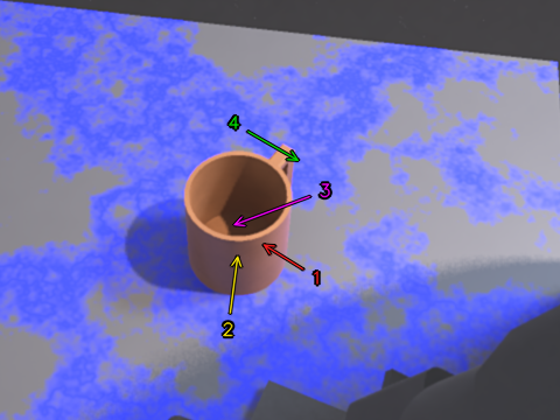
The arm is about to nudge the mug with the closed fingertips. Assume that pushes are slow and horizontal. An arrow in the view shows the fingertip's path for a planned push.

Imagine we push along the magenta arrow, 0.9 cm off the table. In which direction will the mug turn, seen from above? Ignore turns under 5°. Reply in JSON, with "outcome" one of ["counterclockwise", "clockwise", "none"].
{"outcome": "counterclockwise"}
